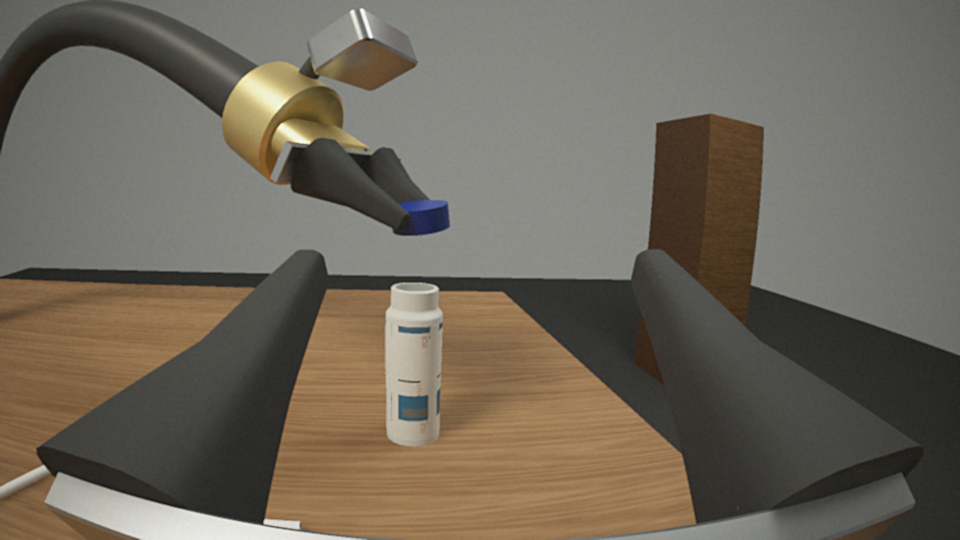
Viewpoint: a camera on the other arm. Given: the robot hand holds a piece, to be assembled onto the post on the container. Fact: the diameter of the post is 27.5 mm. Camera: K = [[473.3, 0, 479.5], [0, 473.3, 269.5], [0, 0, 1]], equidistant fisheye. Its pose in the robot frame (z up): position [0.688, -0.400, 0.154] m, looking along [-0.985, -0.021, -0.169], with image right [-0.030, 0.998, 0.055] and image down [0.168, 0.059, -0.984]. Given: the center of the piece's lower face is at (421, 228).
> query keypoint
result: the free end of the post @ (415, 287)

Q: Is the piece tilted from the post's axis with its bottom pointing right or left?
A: right
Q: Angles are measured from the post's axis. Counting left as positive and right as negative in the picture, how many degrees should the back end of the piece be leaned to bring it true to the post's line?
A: -9°
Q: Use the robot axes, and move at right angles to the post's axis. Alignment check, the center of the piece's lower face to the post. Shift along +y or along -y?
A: -y
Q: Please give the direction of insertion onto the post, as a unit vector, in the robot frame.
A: [0.00, 0.00, -1.00]
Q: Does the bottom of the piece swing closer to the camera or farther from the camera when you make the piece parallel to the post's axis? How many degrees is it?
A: closer, 8 degrees
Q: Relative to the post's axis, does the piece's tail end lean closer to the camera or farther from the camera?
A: closer
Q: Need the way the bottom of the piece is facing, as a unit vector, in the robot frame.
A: [-0.15, 0.13, -0.98]
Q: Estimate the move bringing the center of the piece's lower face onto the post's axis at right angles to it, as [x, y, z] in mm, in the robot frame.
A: [-1.9, -2.8, 0.0]
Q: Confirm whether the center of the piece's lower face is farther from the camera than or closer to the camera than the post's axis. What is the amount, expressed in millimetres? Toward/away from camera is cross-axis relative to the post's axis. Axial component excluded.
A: Can't tell exactly from this view: somewhere between 12 mm closer and 0 mm. I'd look again from closer, or from another side.
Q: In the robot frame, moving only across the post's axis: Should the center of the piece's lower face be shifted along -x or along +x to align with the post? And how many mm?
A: -x, 2 mm
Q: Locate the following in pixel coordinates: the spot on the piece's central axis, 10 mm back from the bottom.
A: (419, 211)
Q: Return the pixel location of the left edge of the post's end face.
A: (392, 286)
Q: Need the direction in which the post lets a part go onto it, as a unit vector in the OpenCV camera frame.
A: [-0.05, 0.98, 0.17]
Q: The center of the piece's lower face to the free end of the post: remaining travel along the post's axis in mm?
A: 34 mm
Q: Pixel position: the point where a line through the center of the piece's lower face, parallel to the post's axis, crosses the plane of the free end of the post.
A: (419, 288)
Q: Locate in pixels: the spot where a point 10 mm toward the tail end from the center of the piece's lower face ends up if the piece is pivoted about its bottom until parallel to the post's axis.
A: (422, 211)
